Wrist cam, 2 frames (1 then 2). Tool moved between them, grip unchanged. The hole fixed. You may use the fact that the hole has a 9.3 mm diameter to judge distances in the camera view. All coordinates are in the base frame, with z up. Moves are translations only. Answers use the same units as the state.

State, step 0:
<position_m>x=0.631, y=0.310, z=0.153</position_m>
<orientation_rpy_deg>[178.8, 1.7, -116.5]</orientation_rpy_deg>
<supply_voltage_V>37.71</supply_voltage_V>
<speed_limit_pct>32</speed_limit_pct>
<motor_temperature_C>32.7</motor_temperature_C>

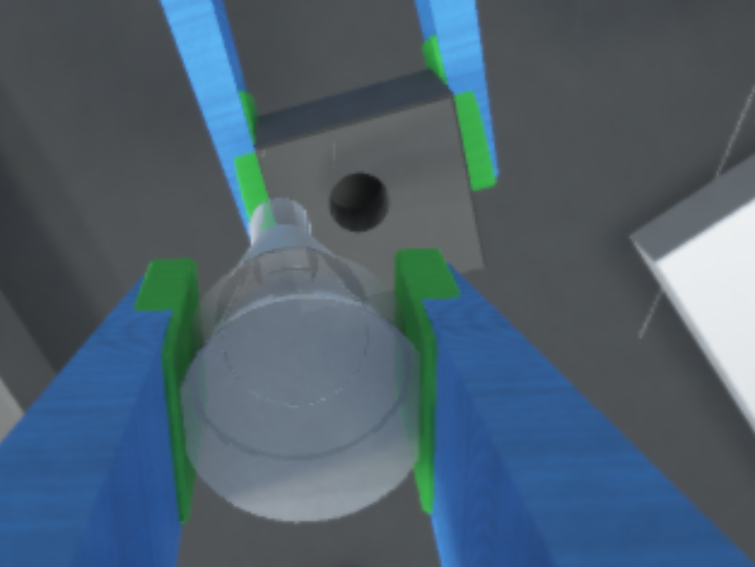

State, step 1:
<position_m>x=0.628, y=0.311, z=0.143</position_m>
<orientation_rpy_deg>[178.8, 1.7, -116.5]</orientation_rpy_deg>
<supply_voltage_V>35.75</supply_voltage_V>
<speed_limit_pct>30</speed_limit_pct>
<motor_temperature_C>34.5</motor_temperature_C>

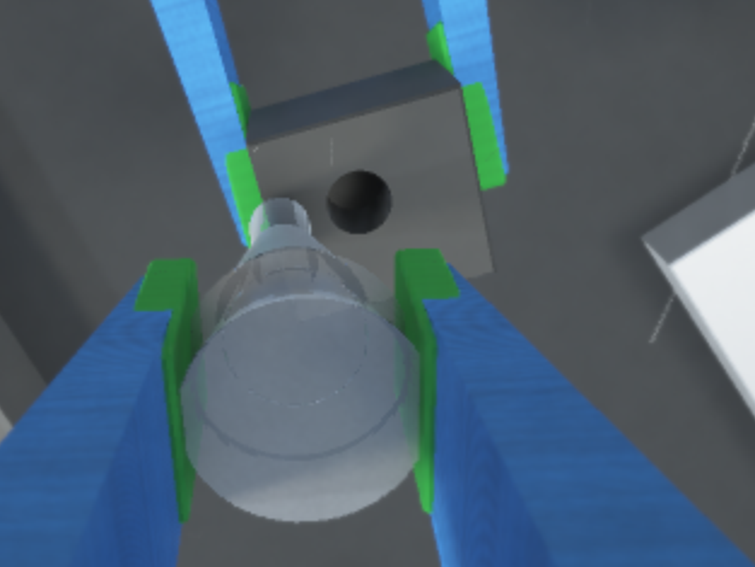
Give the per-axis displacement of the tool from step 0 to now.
x=-0.003, y=0.001, z=-0.010

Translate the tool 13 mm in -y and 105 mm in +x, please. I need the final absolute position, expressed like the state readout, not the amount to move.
x=0.733, y=0.298, z=0.143

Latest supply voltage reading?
35.75 V
